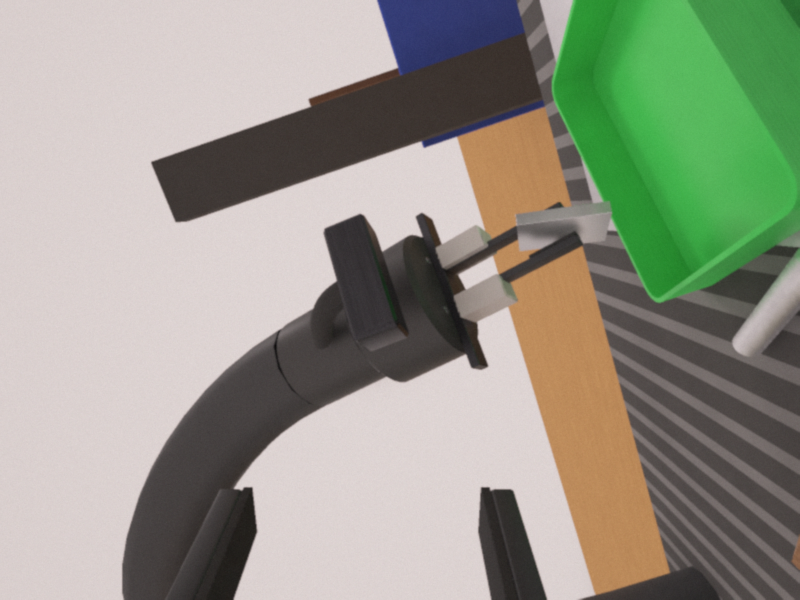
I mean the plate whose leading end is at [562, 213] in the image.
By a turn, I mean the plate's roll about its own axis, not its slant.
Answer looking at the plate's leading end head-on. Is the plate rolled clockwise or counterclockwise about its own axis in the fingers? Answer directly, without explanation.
clockwise
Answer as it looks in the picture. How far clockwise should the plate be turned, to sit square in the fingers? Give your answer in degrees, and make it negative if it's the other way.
-16
